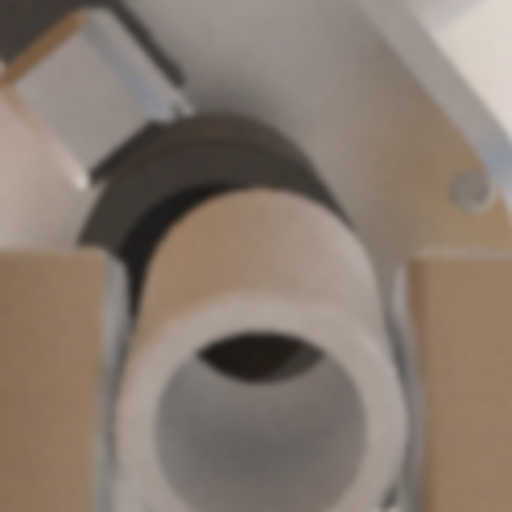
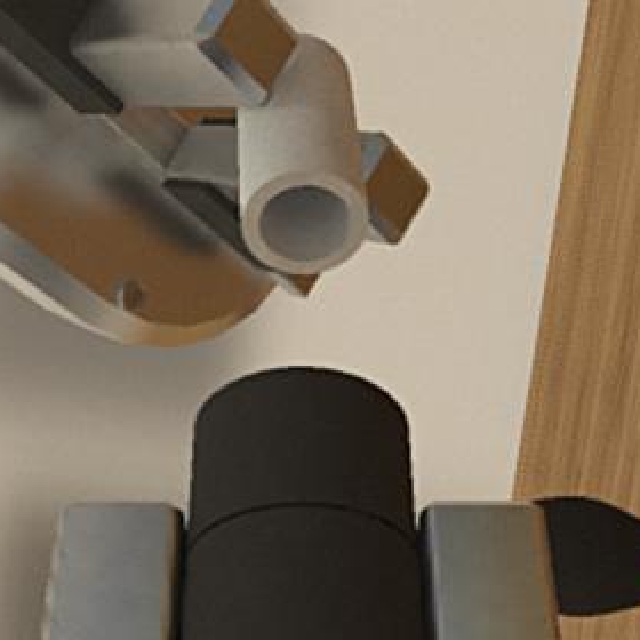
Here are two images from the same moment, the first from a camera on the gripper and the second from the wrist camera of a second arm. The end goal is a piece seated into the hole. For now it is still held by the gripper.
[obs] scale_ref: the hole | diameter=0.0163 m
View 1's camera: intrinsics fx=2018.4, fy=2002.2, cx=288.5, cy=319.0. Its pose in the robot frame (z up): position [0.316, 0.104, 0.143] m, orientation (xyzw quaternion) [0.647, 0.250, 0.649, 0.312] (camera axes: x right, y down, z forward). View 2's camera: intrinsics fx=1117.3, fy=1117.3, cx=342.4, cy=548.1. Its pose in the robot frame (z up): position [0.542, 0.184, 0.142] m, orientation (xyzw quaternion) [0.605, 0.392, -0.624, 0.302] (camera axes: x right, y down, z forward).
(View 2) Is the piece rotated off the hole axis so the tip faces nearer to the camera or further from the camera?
nearer
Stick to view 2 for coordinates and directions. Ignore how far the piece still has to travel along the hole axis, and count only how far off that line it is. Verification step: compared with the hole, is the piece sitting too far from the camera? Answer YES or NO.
NO
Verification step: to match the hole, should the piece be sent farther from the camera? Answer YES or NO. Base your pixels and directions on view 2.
YES
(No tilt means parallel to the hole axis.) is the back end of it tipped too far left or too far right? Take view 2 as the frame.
left
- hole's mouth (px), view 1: x=217, y=287
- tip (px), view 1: x=261, y=304
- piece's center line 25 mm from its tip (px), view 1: x=260, y=416
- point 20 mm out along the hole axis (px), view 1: x=219, y=329
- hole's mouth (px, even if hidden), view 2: x=301, y=433
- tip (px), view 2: x=305, y=224
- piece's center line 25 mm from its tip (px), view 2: x=295, y=97
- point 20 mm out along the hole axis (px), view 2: x=301, y=293
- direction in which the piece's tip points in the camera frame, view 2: [0.07, 0.82, -0.57]
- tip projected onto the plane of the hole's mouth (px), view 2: x=306, y=411
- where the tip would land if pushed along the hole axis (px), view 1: x=251, y=251
